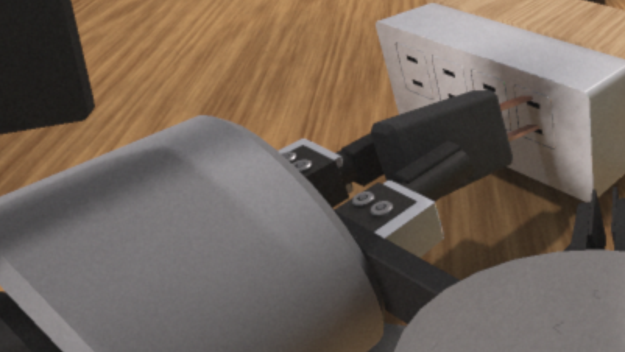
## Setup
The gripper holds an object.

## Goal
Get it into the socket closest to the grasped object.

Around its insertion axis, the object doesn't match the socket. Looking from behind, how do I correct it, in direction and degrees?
Clockwise by 17°

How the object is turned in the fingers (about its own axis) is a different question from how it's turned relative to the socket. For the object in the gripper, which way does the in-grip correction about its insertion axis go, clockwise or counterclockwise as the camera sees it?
clockwise

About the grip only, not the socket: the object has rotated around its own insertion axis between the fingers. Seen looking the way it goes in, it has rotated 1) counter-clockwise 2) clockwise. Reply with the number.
1

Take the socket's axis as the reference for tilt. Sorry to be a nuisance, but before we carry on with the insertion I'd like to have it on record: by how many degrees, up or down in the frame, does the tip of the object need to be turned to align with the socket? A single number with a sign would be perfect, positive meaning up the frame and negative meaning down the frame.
+8°

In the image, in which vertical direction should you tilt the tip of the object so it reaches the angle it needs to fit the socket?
Up

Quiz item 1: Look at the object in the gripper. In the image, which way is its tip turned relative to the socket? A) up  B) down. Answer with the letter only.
B

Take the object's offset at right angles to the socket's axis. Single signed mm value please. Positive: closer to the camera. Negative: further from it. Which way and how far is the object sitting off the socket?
2.4

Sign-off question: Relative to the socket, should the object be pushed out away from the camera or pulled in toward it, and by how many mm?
Out away from the camera, 2.4 mm

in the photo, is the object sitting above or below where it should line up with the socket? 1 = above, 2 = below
1
